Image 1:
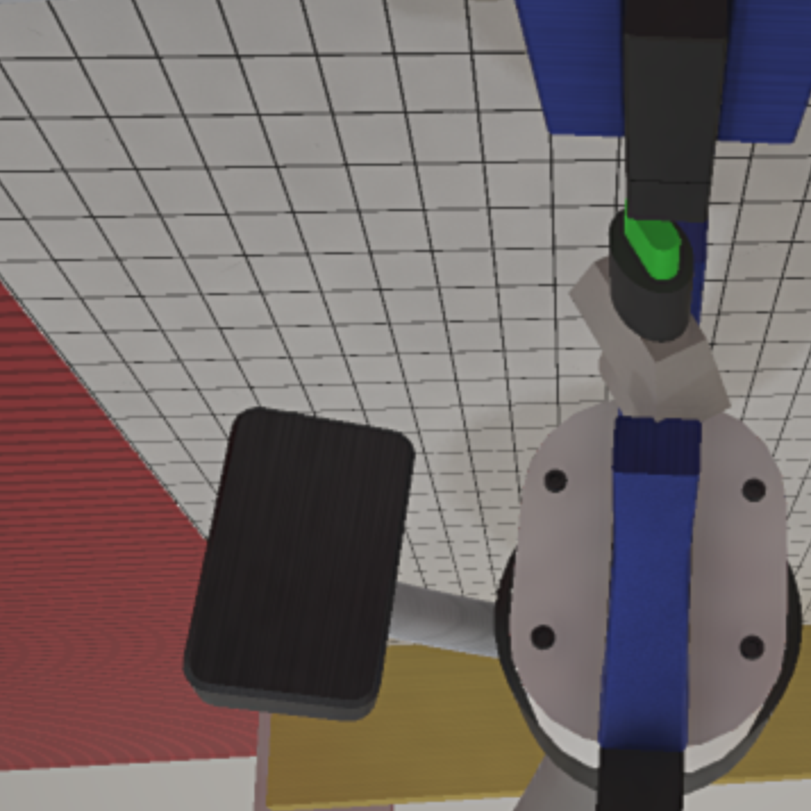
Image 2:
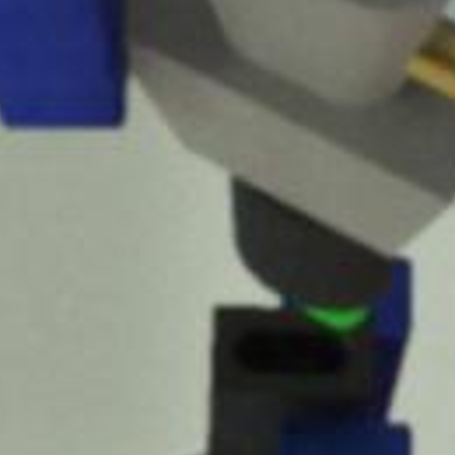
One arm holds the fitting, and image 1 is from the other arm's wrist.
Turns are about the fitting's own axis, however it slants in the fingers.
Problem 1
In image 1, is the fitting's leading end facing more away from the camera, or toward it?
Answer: Toward
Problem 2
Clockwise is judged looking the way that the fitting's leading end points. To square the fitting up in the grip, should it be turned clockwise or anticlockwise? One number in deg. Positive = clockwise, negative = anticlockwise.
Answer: -31
